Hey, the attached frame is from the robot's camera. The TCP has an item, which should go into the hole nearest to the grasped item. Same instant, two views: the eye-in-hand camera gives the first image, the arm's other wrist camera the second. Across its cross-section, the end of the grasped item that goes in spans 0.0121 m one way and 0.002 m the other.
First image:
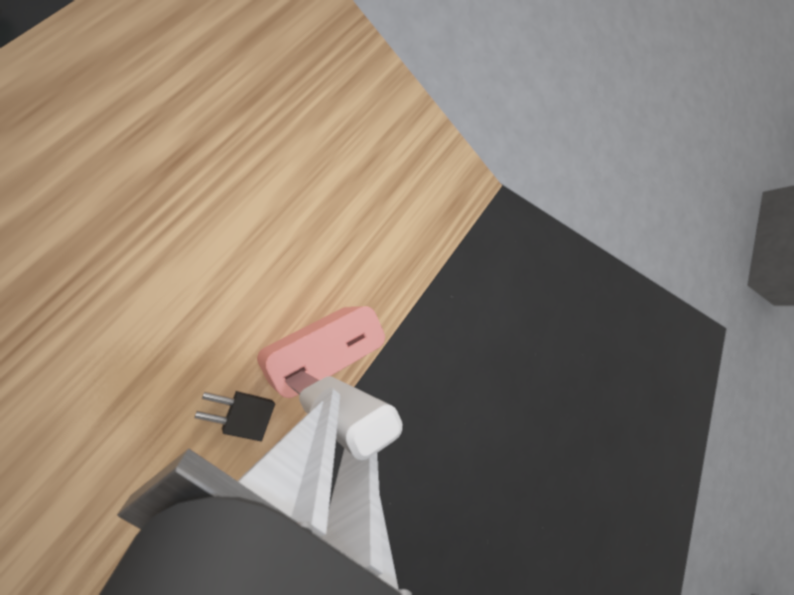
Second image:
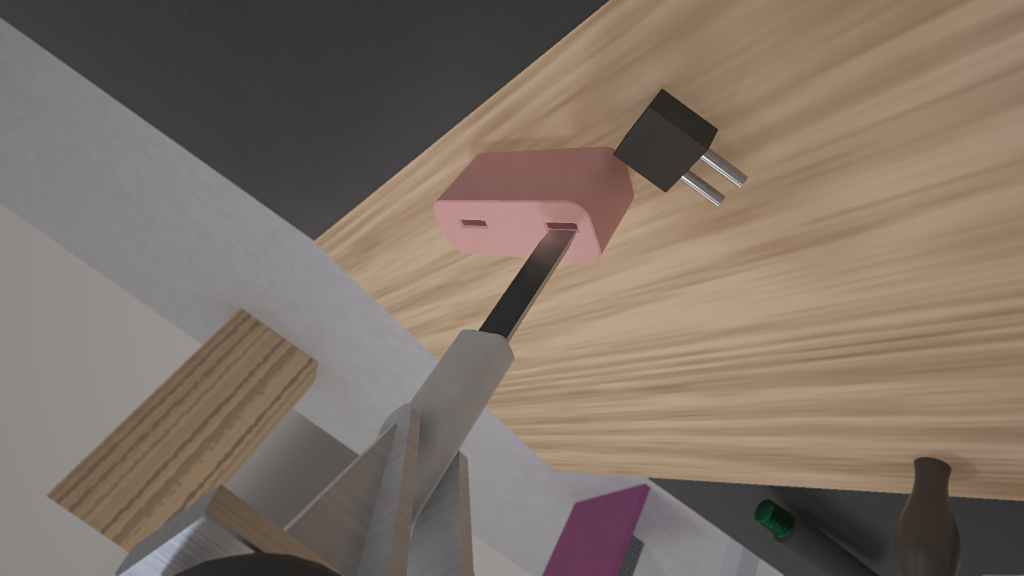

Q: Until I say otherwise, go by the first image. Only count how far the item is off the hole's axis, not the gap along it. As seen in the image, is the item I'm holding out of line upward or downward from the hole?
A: downward
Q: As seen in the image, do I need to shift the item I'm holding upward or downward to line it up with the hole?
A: upward
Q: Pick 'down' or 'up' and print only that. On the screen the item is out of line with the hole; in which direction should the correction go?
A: up
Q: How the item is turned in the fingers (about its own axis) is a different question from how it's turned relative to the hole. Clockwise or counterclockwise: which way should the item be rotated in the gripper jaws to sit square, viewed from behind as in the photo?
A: Counterclockwise
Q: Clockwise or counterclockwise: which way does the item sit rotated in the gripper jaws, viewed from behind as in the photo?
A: Clockwise
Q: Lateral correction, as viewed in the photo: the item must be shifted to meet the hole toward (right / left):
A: Right
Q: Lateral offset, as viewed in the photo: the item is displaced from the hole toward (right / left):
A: Left
